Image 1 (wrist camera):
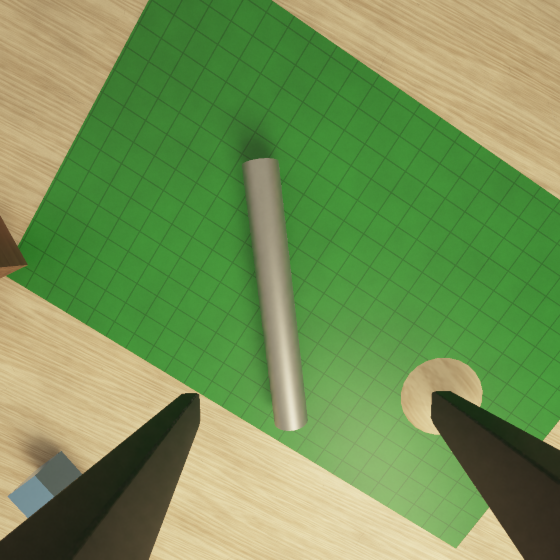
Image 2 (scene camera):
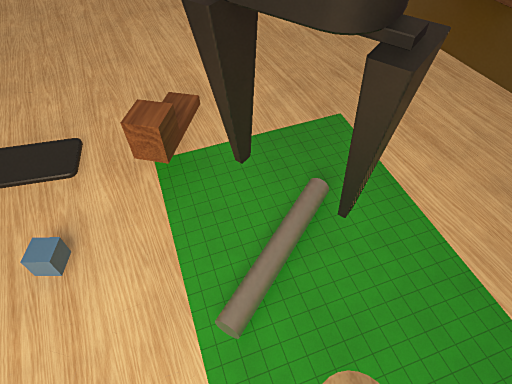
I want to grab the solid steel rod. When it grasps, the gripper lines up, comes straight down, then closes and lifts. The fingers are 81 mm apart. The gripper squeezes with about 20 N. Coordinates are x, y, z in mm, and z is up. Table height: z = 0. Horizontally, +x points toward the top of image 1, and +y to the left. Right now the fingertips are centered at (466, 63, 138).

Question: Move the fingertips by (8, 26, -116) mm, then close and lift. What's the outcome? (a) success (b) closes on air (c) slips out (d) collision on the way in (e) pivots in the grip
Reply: c

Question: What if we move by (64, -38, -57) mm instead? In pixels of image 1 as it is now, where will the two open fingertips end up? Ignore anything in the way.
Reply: (301, 230) and (463, 227)

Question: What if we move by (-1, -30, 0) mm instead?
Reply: (286, 410) and (518, 409)

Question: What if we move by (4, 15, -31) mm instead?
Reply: (185, 363) and (365, 361)

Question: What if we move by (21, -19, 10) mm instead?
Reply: (249, 360) and (510, 358)
